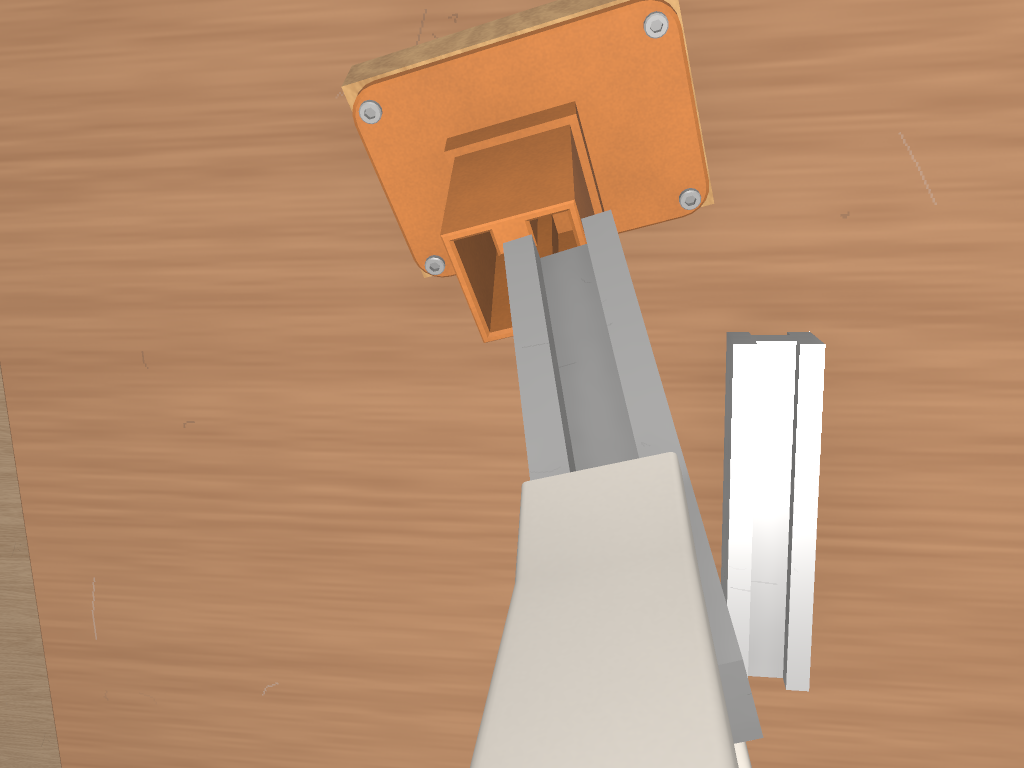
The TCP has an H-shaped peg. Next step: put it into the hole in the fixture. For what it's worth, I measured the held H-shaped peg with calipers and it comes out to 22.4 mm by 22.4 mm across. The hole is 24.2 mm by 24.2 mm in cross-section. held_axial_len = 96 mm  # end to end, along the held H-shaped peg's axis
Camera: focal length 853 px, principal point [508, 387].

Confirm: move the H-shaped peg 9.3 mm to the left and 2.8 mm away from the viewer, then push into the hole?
Not yet. Tilt the H-shaped peg's back end 6° to the left and 5° toward the viewer, pivoting on its leading end. Then make that move, and push it straight in.
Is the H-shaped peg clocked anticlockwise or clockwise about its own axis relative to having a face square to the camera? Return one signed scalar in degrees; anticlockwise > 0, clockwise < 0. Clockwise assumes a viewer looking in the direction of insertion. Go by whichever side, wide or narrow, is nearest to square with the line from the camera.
5
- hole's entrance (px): [526, 277]
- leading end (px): [570, 270]
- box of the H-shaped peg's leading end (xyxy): [506, 213, 632, 320]
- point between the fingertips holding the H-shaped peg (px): [625, 547]
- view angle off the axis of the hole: 32°
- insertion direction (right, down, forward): [0.03, -0.63, 0.77]
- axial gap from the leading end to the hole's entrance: 2.1 mm
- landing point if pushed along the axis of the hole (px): [570, 264]
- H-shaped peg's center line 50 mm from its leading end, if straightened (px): [578, 432]
